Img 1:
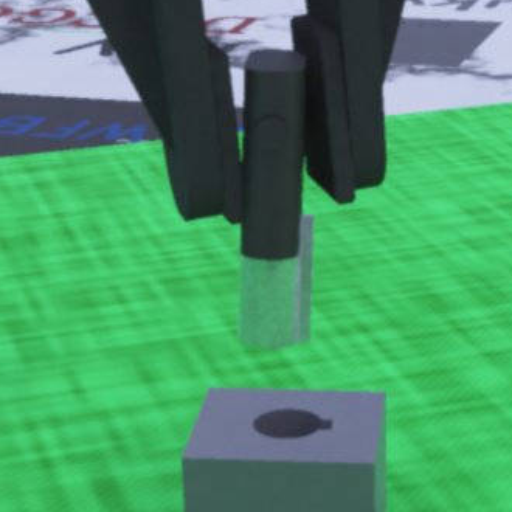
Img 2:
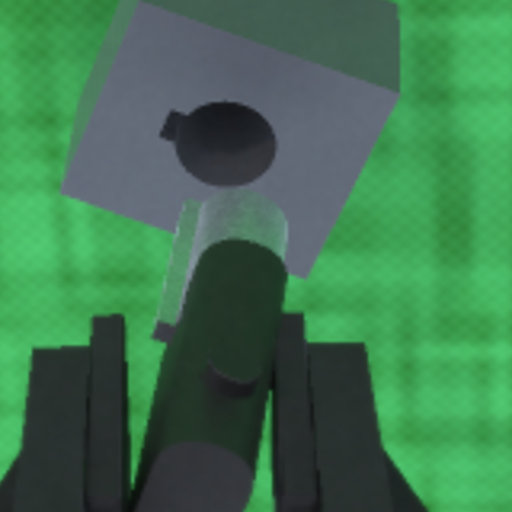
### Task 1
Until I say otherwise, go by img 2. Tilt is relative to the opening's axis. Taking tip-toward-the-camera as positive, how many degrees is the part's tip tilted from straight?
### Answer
4 degrees
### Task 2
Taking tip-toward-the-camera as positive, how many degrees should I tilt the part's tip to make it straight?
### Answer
-4 degrees
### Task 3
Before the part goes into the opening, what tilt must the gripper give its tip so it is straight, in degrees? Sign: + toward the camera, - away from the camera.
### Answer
-4°
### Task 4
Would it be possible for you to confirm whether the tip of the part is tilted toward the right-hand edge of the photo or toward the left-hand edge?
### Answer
It is tilted toward the right-hand edge.
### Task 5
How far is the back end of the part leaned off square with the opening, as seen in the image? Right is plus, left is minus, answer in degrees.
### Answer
-4°
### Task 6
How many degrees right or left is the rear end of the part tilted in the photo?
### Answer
4° left.
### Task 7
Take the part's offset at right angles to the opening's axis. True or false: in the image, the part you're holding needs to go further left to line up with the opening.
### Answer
True
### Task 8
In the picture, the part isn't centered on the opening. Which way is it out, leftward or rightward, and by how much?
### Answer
Rightward, 1.8 mm
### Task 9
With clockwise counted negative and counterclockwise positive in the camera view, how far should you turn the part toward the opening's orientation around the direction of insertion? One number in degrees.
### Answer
-4°
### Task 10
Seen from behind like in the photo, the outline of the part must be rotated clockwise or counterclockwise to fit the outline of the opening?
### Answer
clockwise
